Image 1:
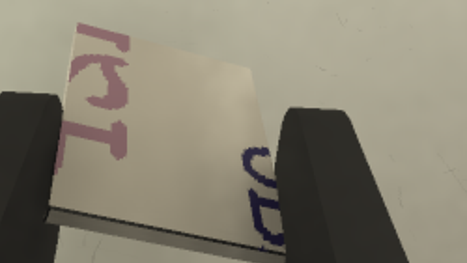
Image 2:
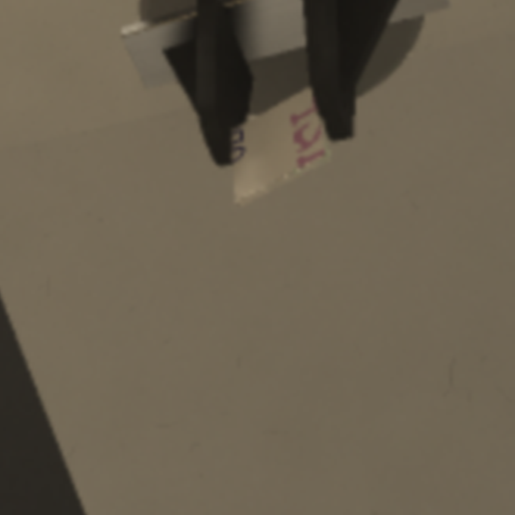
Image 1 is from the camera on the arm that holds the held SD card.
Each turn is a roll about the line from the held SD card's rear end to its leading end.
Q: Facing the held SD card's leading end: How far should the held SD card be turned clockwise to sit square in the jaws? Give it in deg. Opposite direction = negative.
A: 17
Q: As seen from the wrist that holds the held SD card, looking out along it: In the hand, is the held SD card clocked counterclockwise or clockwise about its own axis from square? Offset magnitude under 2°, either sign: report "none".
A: clockwise
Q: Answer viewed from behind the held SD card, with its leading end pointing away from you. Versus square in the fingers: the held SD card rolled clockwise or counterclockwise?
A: clockwise
